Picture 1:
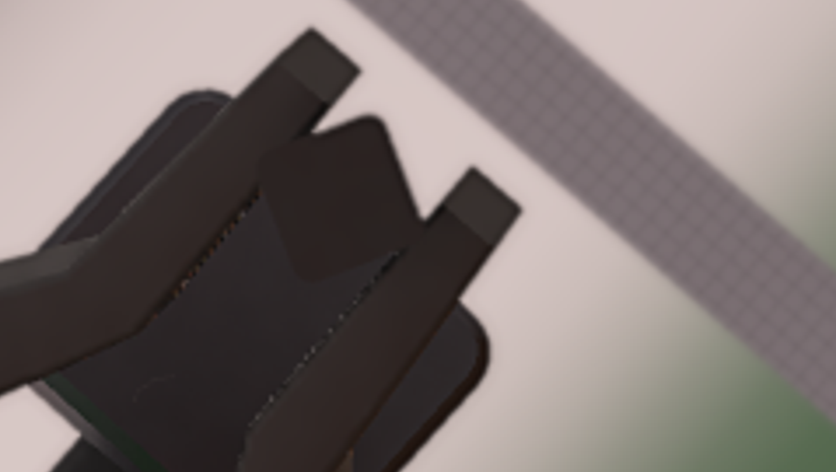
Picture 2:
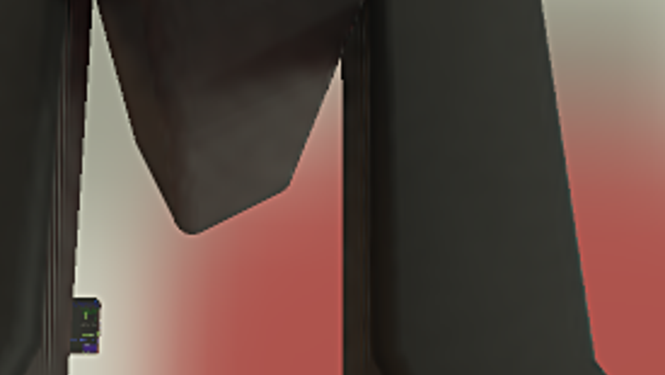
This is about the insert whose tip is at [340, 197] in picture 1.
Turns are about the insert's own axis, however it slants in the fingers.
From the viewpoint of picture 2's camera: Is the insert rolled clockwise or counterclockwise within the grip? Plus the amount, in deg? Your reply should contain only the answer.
counterclockwise, 28 degrees
